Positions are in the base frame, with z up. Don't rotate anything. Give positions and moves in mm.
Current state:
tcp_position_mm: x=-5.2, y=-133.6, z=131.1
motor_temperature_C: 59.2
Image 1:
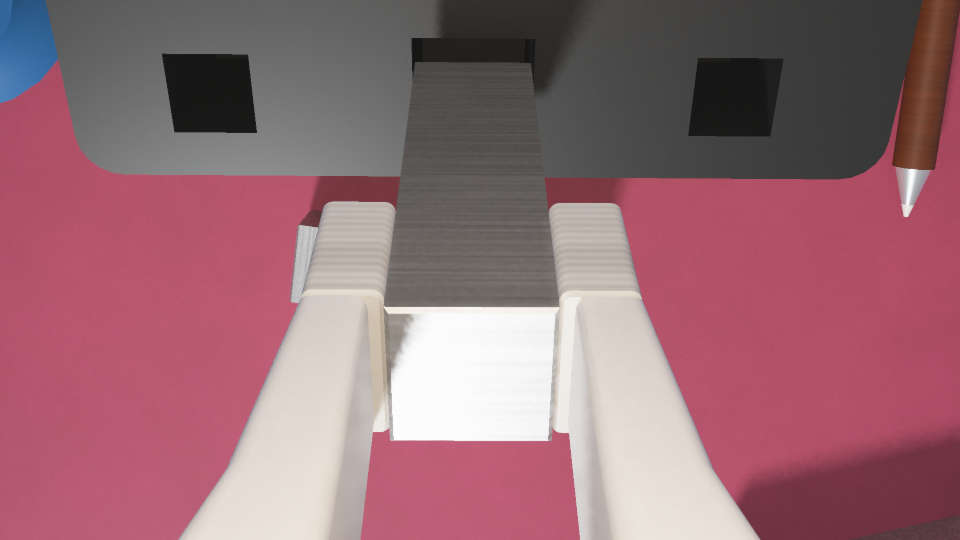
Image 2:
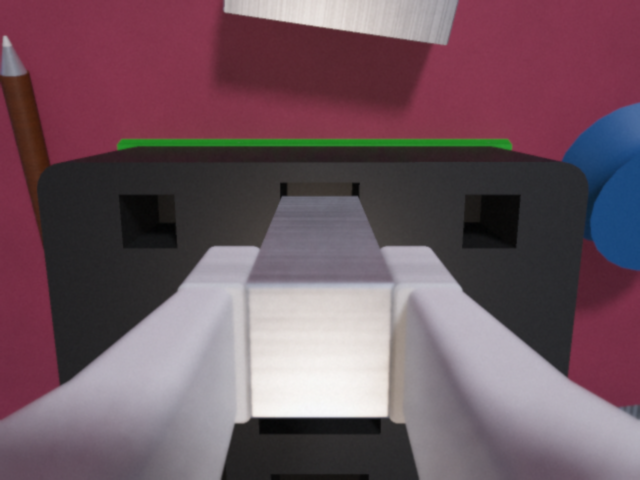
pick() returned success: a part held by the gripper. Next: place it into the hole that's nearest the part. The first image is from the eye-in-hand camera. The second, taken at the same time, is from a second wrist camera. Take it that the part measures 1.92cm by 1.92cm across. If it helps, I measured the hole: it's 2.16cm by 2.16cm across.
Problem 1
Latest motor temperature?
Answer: 59.2 C
